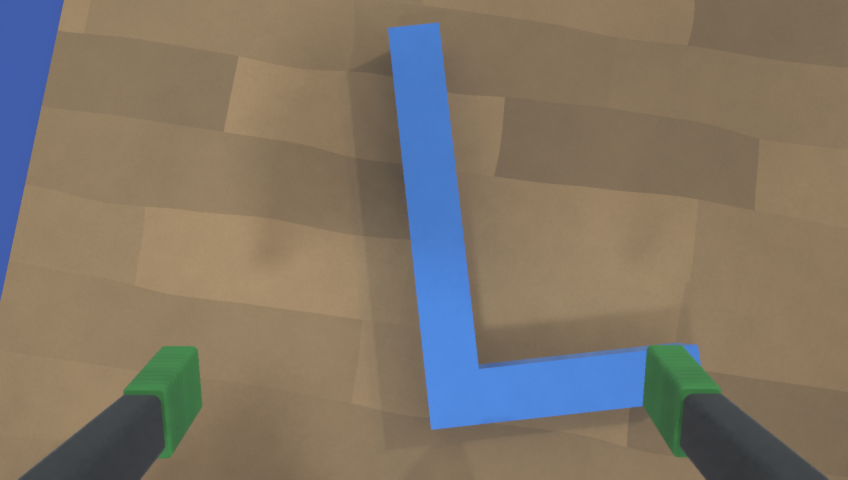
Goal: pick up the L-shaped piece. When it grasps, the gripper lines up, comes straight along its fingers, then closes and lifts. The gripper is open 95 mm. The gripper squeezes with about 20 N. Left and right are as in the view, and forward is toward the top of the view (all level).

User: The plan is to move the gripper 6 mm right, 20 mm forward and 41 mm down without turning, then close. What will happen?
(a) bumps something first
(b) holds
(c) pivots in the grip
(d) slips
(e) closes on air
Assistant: b

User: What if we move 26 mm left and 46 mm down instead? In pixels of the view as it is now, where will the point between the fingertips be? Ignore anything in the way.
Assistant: (328, 364)

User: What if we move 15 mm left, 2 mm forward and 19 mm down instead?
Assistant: (360, 361)

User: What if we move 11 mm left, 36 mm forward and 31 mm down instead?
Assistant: (379, 227)

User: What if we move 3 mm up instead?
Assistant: (422, 378)

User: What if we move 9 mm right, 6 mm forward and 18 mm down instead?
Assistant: (459, 344)

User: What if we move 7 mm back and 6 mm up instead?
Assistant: (420, 414)
